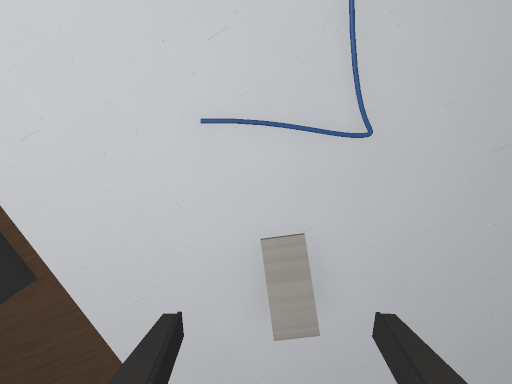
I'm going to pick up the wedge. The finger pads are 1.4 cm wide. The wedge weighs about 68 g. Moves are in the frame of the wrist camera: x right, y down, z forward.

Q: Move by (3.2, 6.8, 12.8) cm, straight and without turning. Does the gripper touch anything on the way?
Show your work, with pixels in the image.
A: Path of the gripper's tip: (278, 323) to (298, 325)
Height above the table: 12.6 cm to 2.1 cm
Nothing is in the way.
Answer: No.

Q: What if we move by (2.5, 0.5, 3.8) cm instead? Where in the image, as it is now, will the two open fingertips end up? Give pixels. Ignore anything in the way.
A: (239, 300) and (384, 300)

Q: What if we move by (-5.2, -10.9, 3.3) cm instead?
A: (113, 117) and (261, 117)

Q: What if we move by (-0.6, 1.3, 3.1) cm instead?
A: (188, 319) and (340, 319)

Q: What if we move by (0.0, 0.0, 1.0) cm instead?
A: (188, 313) and (364, 314)
